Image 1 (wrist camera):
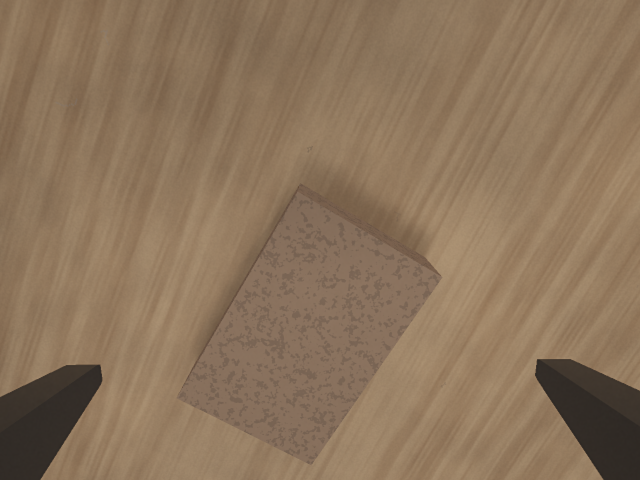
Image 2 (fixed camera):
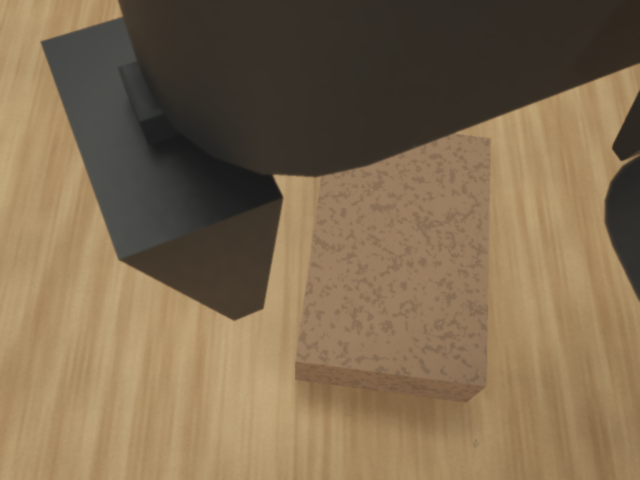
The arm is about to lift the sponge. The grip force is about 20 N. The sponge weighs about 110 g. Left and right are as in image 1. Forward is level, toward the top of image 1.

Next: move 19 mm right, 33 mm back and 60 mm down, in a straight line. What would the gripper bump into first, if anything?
The sponge

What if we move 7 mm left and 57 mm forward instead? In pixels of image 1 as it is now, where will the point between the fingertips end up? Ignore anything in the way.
[284, 121]

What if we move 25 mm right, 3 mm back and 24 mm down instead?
[404, 337]

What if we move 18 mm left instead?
[244, 370]

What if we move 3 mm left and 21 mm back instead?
[308, 447]

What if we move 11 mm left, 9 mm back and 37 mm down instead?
[283, 333]

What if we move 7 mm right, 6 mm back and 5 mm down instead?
[346, 379]

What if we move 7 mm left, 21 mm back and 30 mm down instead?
[296, 378]
